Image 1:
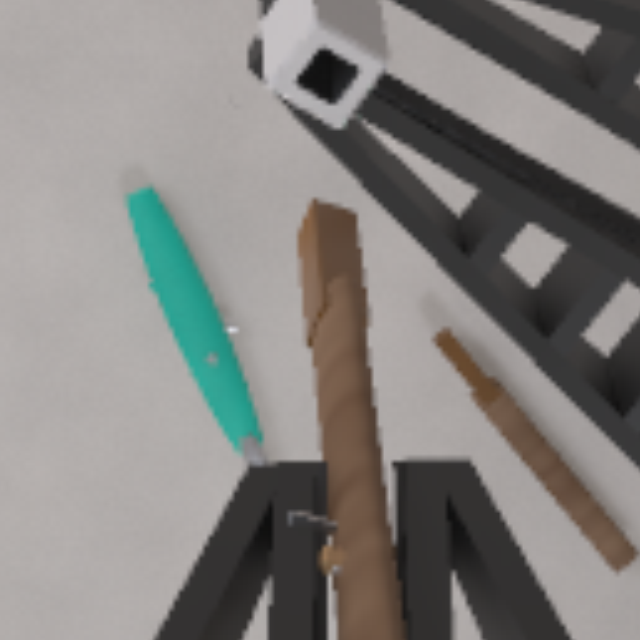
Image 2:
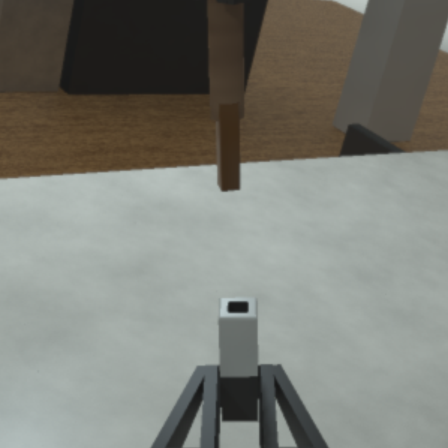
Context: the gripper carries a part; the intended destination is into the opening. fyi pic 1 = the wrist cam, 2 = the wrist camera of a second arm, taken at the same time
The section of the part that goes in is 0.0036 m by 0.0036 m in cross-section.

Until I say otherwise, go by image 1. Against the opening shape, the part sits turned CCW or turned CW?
CCW
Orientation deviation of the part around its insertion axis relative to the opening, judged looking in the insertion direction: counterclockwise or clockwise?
counterclockwise
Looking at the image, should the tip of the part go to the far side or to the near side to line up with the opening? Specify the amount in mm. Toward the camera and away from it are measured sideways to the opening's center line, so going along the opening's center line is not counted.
0.5 mm to the near side
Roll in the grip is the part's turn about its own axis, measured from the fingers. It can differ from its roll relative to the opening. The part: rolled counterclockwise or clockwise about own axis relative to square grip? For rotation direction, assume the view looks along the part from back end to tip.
Clockwise
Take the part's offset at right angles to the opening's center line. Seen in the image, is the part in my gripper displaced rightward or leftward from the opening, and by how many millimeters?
Leftward, 1.4 mm
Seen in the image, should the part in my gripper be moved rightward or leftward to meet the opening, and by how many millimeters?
Rightward, 1.4 mm
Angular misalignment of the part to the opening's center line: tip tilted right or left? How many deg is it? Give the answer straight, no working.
0°
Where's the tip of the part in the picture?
(326, 224)
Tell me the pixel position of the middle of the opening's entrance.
(327, 76)
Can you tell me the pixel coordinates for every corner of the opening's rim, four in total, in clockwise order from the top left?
(321, 47), (360, 70), (334, 105), (295, 82)
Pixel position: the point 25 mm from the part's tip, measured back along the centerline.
(345, 400)
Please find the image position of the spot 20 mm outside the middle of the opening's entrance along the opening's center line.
(341, 185)
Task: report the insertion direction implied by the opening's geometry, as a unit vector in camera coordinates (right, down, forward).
[-0.06, -0.33, 0.94]
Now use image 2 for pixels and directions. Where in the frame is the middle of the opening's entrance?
(238, 307)
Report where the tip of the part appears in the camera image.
(228, 187)
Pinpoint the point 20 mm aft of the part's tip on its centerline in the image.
(226, 79)
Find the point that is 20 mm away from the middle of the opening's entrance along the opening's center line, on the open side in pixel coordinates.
(236, 214)
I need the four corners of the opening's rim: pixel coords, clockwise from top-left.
(228, 301), (247, 301), (248, 312), (228, 312)
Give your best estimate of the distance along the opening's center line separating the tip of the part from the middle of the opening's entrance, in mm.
25.0
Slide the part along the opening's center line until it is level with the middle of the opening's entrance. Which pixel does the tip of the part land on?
(231, 305)
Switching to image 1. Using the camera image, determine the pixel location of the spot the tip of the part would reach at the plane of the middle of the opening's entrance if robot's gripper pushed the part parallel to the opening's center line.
(311, 84)
